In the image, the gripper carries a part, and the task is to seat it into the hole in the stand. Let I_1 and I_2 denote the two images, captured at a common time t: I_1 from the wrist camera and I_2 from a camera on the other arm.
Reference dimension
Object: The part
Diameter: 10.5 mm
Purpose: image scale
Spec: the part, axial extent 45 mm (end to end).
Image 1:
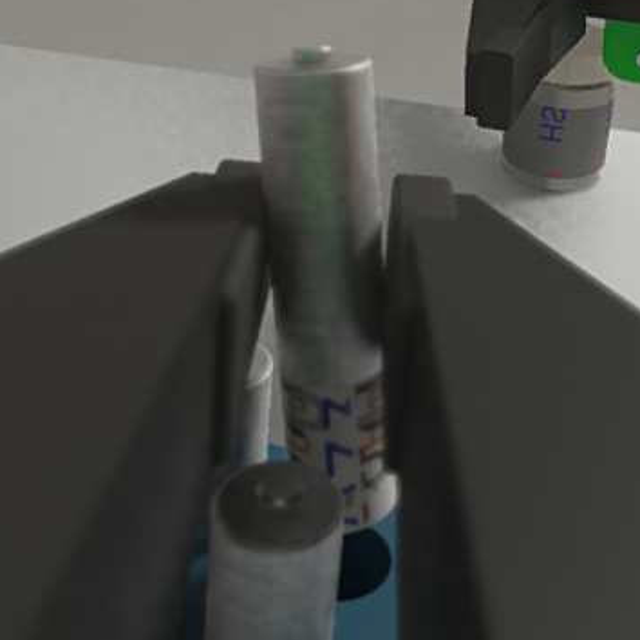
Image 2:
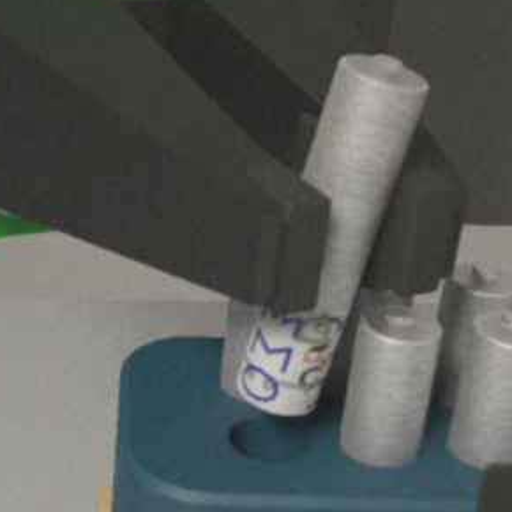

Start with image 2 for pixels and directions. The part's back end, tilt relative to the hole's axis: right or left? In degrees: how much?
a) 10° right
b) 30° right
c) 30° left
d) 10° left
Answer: a
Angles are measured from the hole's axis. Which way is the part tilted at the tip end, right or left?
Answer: Left
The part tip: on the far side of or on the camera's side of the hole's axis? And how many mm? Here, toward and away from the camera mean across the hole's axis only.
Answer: Far side, 0.1 mm
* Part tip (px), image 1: [344, 501]
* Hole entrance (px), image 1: [338, 557]
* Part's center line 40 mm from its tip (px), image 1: [315, 104]
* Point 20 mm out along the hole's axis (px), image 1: [355, 385]
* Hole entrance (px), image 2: [269, 439]
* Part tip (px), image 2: [274, 394]
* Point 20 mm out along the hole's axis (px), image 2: [287, 303]
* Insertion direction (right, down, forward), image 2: [-0.08, 0.88, 0.46]
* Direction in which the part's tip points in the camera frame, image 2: [-0.25, 0.85, 0.46]
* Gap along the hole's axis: 6.9 mm
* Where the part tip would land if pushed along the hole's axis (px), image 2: [268, 439]
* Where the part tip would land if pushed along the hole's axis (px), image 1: [338, 558]
